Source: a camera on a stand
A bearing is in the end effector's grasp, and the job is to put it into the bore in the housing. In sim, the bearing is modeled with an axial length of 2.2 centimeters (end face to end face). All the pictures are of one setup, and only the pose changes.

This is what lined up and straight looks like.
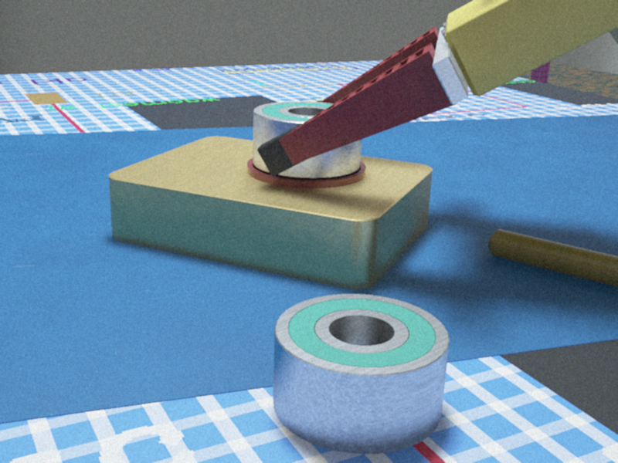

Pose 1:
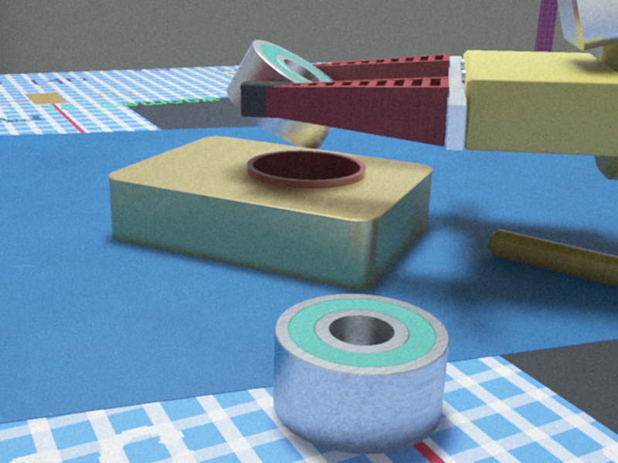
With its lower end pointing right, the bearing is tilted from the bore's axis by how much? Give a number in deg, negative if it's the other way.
-29
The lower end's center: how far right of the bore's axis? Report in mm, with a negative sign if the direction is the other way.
-13.9
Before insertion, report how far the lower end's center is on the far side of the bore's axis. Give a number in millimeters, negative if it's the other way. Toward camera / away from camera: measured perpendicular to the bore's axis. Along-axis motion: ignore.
-1.2
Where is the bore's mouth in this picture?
(306, 164)

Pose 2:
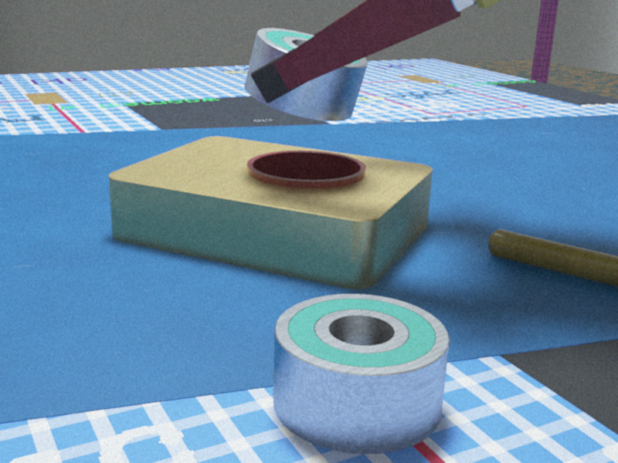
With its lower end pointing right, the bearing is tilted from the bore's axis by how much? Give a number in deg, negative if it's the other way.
-13
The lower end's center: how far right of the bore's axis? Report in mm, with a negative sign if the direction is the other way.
-4.1
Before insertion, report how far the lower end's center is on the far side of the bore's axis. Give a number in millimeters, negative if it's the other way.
-4.5
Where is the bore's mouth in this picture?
(306, 164)

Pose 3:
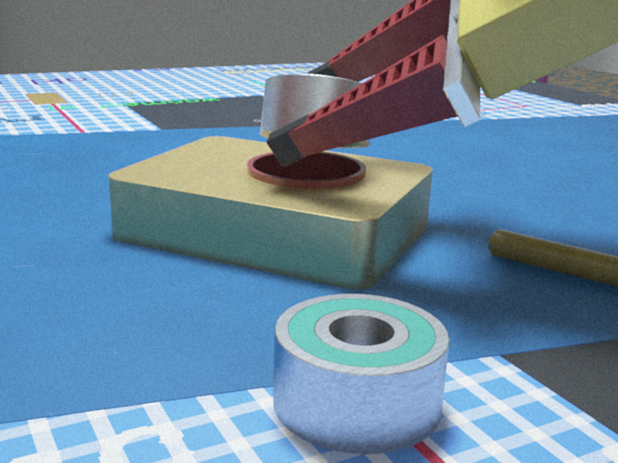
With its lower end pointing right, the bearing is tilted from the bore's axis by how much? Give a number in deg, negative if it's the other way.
-4
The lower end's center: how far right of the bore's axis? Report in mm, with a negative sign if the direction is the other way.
+3.1
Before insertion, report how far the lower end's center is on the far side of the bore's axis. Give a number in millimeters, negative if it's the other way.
-6.2
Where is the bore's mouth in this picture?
(306, 164)

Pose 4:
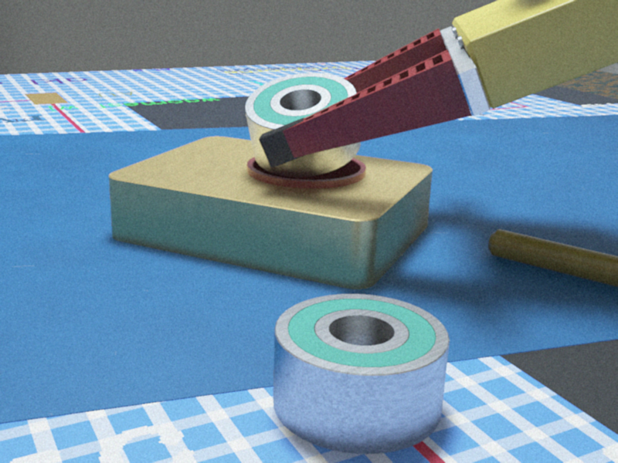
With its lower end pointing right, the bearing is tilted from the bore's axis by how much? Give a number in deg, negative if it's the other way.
+9
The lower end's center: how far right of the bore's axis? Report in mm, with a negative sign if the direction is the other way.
0.0
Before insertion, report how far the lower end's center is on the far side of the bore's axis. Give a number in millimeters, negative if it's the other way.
+0.1
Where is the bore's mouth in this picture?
(306, 164)

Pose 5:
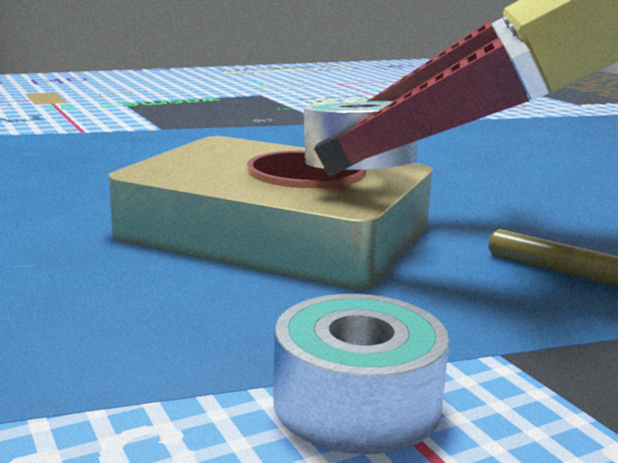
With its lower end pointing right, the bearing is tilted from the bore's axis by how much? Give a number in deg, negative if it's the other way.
+4
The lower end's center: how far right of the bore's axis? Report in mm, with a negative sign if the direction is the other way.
+22.7
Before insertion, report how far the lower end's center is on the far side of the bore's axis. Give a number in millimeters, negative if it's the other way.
-10.7
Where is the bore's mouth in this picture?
(306, 164)

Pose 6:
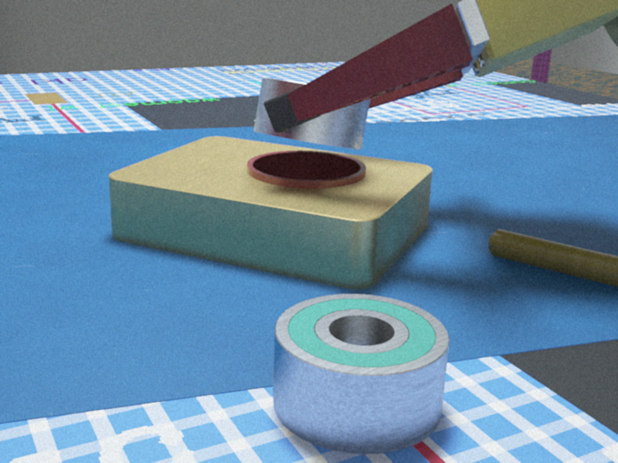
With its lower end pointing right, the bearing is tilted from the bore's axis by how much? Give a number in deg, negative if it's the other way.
-8
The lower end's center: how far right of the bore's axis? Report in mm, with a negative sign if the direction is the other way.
+0.1
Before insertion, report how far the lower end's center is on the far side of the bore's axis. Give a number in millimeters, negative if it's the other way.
-2.3
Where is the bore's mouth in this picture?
(306, 164)
